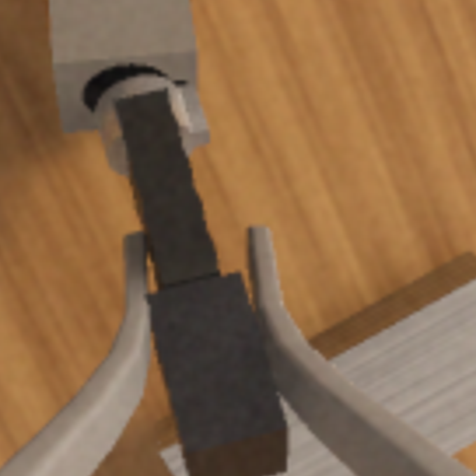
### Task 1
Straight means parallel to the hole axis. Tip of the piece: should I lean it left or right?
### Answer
Right.

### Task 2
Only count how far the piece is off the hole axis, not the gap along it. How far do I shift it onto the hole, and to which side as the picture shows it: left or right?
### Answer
1 mm to the left
